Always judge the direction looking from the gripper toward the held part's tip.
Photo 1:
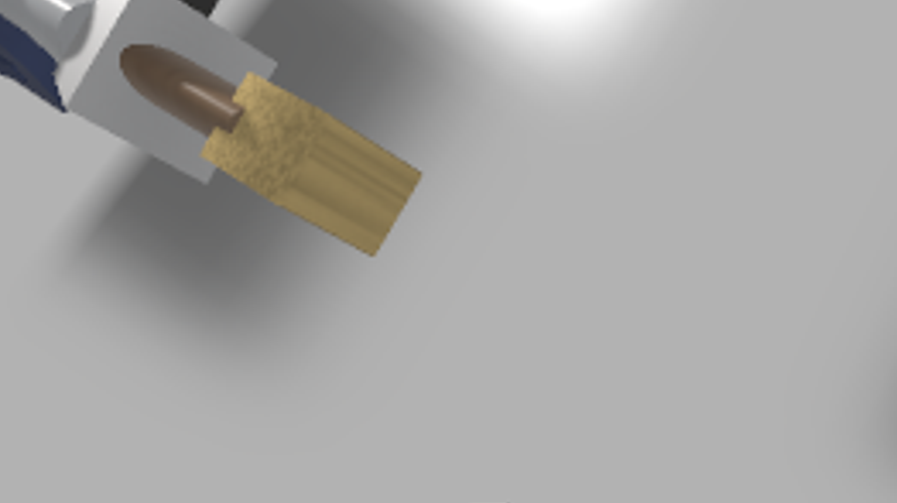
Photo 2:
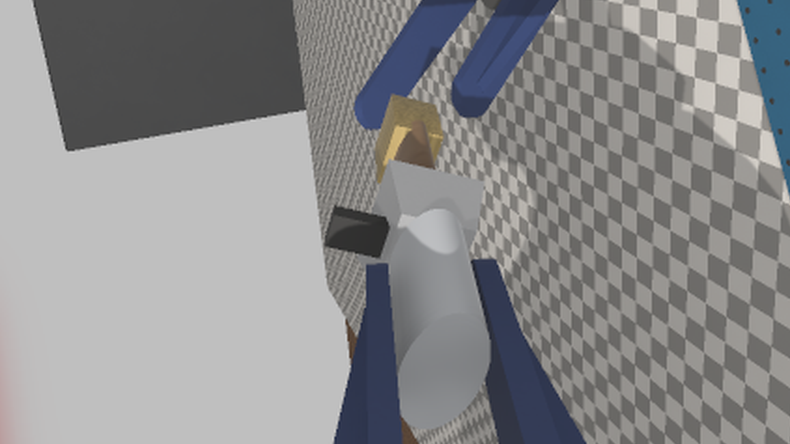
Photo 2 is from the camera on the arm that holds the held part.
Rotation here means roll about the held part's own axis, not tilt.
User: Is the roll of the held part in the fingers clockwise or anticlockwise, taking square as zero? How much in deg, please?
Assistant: Clockwise, 18°

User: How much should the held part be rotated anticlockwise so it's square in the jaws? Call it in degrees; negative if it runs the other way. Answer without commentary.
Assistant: 18
